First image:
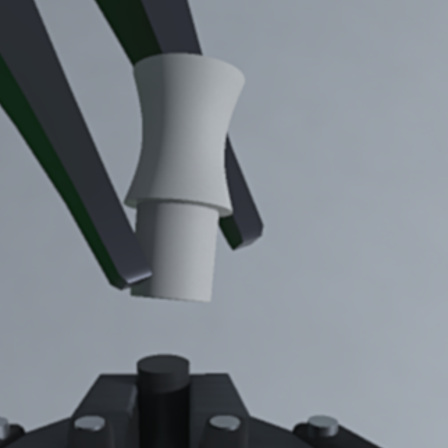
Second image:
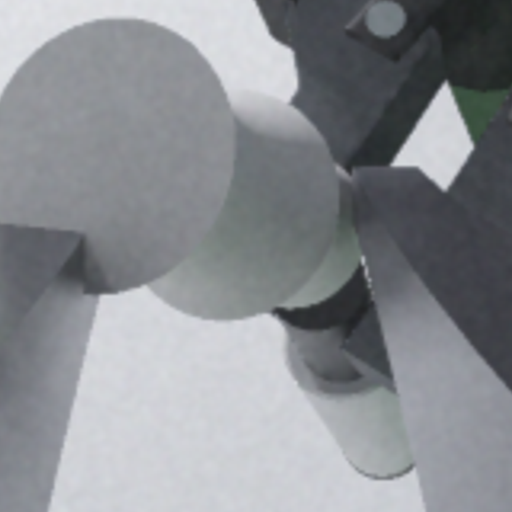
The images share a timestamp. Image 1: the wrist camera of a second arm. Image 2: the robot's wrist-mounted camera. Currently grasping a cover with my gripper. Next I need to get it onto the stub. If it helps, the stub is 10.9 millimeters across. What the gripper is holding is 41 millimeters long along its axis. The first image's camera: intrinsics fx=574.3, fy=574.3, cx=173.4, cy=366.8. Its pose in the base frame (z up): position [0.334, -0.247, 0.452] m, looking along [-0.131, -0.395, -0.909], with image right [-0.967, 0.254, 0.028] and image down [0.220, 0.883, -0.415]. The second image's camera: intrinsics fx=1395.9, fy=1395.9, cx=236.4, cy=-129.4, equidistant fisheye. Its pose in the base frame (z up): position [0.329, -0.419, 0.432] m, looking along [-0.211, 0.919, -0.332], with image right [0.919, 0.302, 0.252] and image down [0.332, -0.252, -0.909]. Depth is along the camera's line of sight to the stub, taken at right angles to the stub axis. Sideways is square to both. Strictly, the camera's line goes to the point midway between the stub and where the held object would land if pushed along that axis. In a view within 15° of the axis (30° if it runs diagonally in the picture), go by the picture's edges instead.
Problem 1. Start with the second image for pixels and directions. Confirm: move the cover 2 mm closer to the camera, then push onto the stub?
No. Tilt the cover's back end 15° right and 3° farther from the camera, pivoting on its leading end. Then make that move, and push it straight on.
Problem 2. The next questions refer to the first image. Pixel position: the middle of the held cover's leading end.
(170, 299)
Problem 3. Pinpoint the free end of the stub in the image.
(163, 363)
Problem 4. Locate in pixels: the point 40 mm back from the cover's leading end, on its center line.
(188, 82)
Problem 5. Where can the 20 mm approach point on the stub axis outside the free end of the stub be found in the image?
(161, 264)
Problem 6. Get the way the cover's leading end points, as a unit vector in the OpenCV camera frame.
[-0.08, 0.99, 0.12]
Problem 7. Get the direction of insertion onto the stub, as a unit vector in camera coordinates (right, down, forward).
[0.01, 0.93, 0.36]
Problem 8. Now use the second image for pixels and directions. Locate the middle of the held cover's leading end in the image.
(292, 230)
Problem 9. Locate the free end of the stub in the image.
(315, 282)
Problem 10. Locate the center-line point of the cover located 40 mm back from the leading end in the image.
(108, 155)
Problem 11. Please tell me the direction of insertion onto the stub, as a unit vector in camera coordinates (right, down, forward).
[0.16, 0.53, 0.83]
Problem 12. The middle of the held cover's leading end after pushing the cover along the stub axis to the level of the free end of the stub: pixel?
(308, 266)
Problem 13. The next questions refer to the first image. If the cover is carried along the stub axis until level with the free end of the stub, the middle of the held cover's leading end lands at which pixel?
(171, 364)
